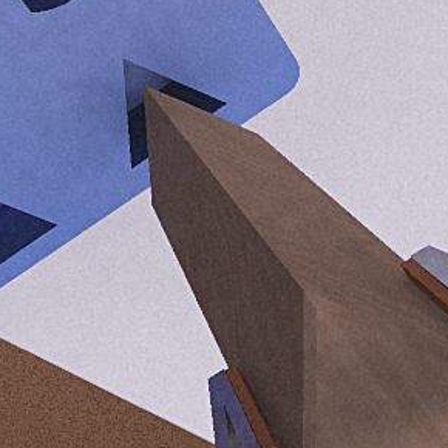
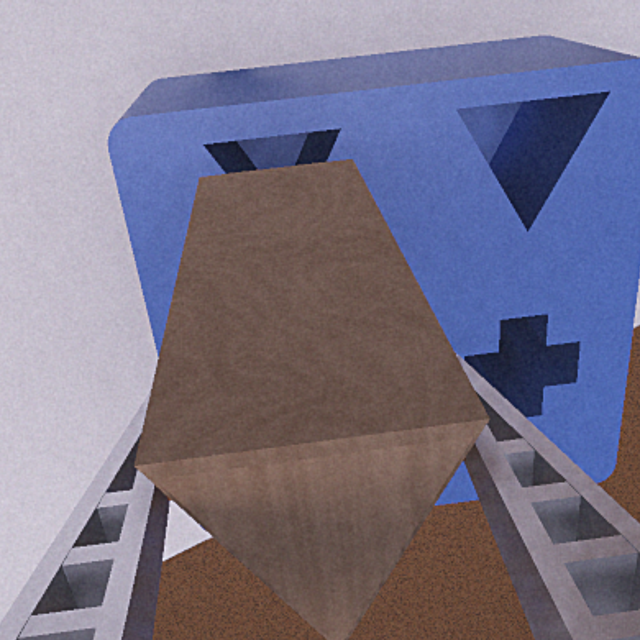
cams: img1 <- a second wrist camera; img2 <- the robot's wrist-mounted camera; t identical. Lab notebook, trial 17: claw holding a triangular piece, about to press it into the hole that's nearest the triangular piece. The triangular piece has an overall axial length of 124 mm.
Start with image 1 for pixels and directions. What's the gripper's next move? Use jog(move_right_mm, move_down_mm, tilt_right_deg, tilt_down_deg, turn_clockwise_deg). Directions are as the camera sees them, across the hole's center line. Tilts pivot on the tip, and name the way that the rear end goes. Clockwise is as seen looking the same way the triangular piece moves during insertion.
jog(-0.1, -0.2, 0, 0, 0)
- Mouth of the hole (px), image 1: [160, 111]
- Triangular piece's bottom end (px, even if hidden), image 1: [183, 141]
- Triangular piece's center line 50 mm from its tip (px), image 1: [230, 203]
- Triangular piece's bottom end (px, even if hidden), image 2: [281, 210]
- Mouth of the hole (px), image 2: [277, 176]
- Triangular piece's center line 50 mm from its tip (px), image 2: [291, 283]
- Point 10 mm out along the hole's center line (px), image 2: [278, 185]
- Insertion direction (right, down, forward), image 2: [-0.09, -0.50, 0.86]
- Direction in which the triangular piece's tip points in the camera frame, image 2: [-0.10, -0.50, 0.86]
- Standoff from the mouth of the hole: 36 mm
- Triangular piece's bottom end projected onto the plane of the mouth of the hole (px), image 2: [277, 175]
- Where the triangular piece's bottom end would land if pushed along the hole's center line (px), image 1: [160, 111]
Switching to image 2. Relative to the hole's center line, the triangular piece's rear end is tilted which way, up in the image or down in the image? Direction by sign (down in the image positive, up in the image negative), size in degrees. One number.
0
